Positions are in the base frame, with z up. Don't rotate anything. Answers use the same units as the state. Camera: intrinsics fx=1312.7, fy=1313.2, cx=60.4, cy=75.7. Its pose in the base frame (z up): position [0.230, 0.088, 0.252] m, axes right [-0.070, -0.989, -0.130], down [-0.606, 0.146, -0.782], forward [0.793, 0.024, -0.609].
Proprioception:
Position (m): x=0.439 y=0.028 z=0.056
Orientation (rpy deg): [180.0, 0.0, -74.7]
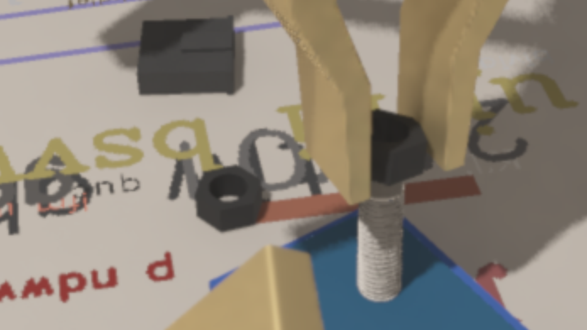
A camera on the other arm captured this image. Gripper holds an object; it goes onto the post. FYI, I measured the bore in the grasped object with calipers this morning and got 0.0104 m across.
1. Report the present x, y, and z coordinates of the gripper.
x=0.439 y=0.028 z=0.056
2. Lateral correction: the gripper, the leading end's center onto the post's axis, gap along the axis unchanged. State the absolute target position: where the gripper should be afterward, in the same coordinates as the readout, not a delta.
x=0.439 y=0.028 z=0.056
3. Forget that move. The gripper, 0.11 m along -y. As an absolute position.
x=0.439 y=-0.082 z=0.056
